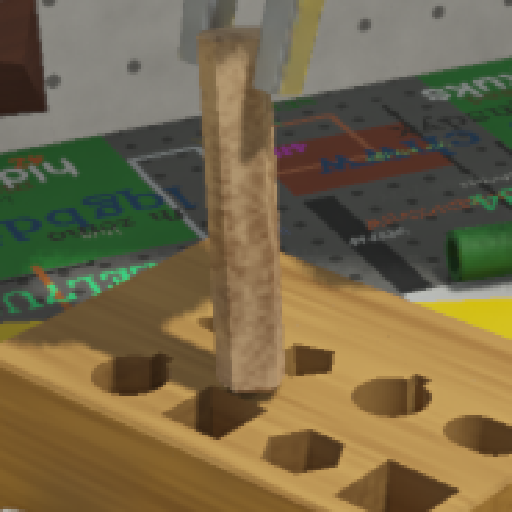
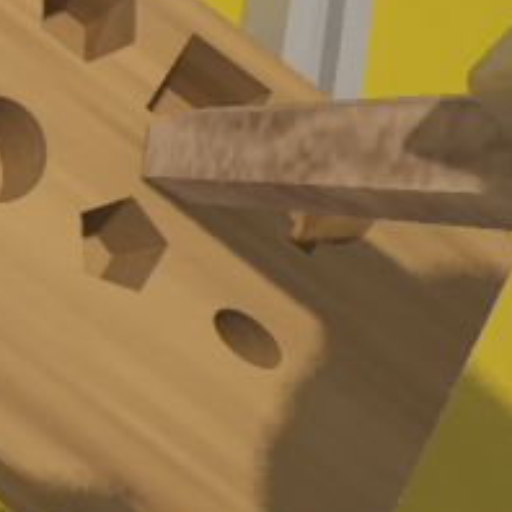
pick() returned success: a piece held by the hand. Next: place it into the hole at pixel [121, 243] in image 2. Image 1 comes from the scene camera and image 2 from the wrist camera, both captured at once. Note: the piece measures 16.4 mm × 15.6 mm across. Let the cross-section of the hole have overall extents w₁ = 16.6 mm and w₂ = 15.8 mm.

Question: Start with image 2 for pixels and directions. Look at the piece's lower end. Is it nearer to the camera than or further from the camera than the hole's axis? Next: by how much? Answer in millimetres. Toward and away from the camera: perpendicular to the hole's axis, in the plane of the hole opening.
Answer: 15 mm further
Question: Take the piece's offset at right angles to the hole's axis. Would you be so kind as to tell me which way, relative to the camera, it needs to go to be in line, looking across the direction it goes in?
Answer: Toward the camera
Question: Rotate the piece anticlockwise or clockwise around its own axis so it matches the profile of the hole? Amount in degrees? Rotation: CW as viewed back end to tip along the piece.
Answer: 7 deg anticlockwise
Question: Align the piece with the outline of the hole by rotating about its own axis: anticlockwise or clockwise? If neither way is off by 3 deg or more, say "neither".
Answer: anticlockwise
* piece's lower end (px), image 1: [252, 385]
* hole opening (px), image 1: [303, 360]
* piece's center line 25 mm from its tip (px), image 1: [247, 282]
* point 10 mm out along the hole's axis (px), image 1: [303, 324]
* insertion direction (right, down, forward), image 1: [0.02, 0.88, 0.48]
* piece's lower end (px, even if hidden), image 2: [179, 153]
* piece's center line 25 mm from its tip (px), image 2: [280, 154]
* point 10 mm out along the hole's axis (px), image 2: [151, 236]
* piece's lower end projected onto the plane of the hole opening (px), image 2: [173, 155]
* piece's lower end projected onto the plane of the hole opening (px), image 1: [252, 391]
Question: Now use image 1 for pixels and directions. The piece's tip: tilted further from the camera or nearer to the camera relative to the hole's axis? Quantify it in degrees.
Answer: 12 deg nearer
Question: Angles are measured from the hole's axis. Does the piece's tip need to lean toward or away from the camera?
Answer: It needs to lean away from the camera.
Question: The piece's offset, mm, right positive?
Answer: -12 mm
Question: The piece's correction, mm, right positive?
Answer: 12 mm
